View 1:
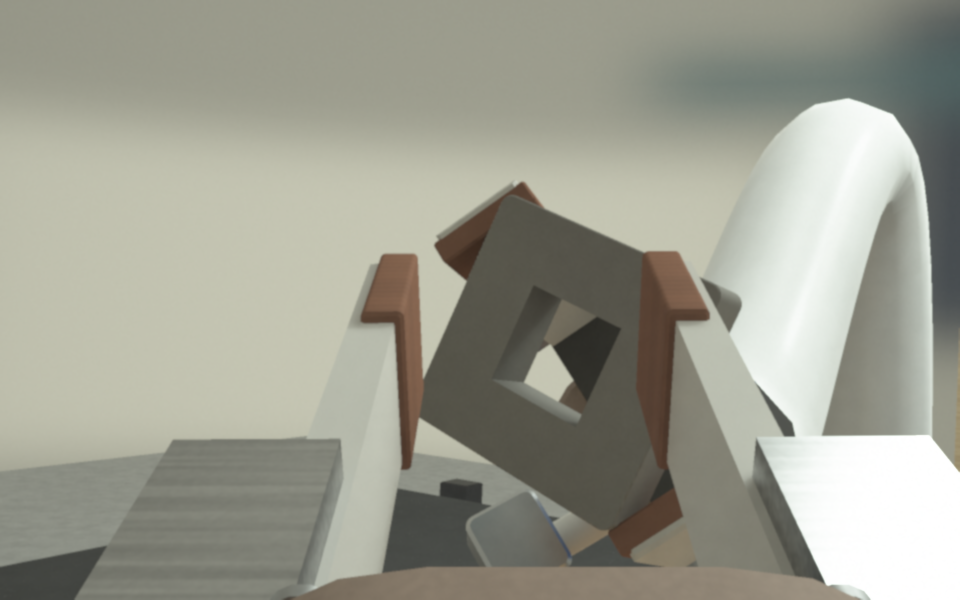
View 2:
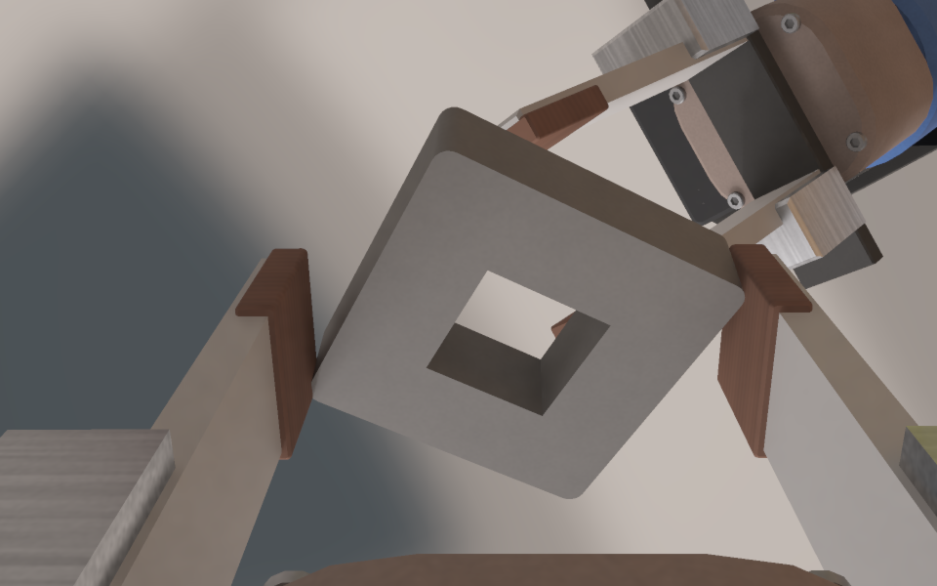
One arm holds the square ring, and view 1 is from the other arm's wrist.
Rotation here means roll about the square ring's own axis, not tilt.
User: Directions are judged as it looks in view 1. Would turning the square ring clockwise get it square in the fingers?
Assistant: yes

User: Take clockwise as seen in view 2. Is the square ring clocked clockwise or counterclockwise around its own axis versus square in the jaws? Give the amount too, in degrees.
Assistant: clockwise, 28°

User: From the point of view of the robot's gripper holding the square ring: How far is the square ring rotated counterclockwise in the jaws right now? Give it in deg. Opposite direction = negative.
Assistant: -28

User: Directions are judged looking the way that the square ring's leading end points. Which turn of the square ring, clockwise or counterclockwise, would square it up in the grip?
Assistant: counterclockwise
